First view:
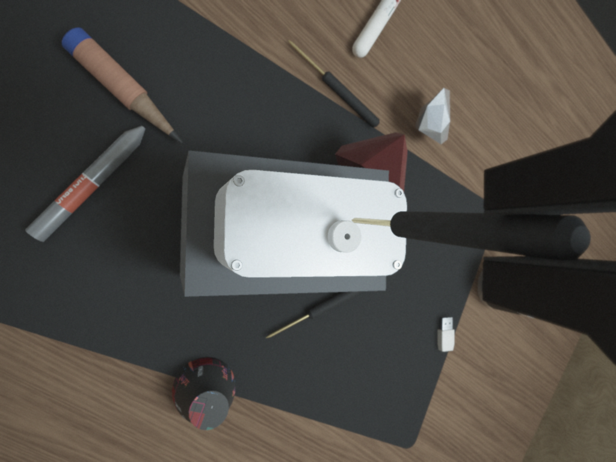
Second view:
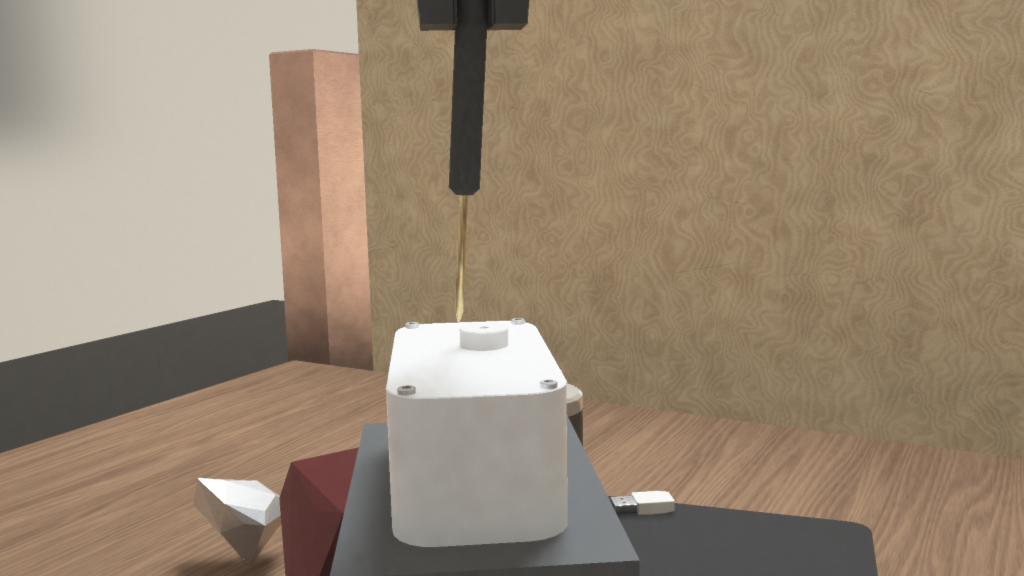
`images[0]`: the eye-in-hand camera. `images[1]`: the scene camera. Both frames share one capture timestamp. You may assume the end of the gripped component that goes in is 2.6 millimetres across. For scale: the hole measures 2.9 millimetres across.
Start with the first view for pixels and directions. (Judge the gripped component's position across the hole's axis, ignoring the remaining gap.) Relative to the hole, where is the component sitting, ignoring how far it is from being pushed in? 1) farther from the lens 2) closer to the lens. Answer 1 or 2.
1

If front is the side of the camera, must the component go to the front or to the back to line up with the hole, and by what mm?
To the front, 2 mm.

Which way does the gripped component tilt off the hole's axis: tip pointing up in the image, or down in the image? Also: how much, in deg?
Up, 4°

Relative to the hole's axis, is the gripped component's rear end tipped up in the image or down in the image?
Down

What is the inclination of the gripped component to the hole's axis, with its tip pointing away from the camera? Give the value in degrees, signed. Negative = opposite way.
+2
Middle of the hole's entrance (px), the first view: (347, 236)
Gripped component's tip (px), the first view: (351, 220)
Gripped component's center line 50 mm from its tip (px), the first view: (414, 225)
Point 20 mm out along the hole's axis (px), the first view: (369, 237)
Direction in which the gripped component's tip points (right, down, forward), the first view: [-0.31, -0.08, 0.95]
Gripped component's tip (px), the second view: (458, 323)
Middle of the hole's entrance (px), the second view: (483, 327)
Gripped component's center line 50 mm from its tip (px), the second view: (465, 160)
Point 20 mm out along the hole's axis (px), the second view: (482, 263)
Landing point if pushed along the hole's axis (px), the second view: (458, 327)
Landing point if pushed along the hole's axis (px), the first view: (350, 220)

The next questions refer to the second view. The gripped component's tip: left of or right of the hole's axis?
Left

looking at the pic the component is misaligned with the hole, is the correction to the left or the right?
to the right

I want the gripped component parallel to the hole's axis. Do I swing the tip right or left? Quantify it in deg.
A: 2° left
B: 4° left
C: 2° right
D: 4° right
D
